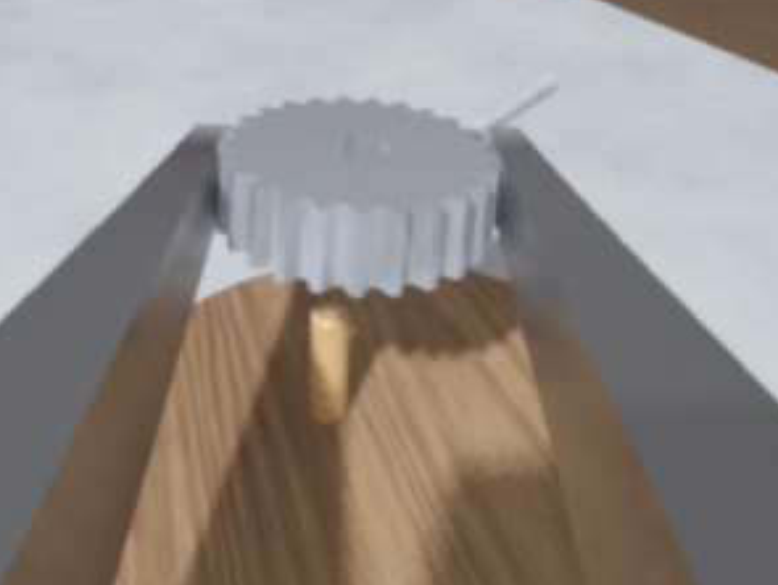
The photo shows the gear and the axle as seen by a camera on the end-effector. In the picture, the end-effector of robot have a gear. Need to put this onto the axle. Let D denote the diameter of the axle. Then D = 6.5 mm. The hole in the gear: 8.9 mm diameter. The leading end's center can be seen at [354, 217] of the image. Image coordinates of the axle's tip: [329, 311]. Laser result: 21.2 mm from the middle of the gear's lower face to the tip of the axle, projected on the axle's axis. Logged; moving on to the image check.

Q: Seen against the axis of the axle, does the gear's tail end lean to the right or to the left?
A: right

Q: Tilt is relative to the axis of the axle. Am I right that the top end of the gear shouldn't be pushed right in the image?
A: Yes

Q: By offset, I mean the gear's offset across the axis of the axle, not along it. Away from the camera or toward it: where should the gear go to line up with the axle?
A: Away from it

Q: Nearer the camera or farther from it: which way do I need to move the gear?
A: Farther from it.

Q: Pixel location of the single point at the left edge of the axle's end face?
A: [314, 311]

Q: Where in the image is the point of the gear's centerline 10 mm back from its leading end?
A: [359, 157]

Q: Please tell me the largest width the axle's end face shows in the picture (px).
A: 31

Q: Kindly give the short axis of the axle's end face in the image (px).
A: 19

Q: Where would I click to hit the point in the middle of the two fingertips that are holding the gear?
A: [357, 145]

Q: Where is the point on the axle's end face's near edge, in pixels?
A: [329, 321]

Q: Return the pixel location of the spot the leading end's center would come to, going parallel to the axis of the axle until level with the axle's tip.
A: [353, 338]

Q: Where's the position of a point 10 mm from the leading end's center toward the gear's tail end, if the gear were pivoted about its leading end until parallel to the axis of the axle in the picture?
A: [355, 157]

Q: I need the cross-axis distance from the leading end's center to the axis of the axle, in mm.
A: 8.0
